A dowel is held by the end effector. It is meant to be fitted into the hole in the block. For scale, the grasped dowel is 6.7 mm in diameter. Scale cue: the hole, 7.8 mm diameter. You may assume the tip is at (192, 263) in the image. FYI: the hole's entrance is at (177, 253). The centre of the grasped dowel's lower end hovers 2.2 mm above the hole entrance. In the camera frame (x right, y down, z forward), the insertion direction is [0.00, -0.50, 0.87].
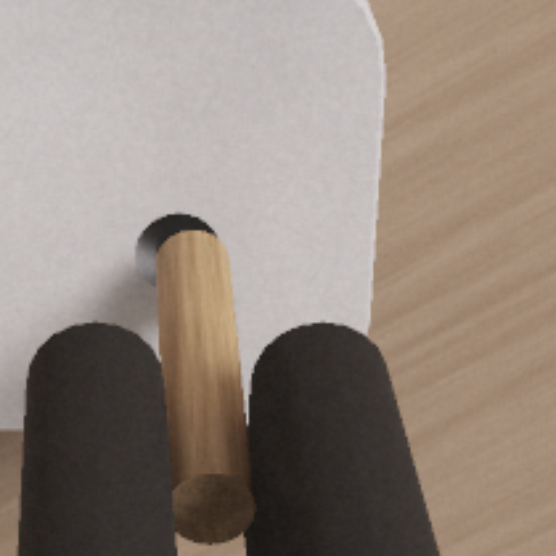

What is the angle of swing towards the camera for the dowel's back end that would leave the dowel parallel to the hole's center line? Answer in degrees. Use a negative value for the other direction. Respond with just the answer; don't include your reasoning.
6
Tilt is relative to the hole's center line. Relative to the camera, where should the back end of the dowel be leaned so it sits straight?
Toward the camera
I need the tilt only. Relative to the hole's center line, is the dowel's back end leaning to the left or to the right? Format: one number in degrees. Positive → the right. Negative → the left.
-1
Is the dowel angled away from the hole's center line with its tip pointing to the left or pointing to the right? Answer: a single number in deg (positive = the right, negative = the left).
1
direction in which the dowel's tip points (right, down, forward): [0.01, -0.58, 0.81]
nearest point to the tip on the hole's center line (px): (178, 263)
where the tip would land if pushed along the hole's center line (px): (191, 253)
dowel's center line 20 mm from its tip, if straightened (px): (203, 363)
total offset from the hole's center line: 1.2 mm
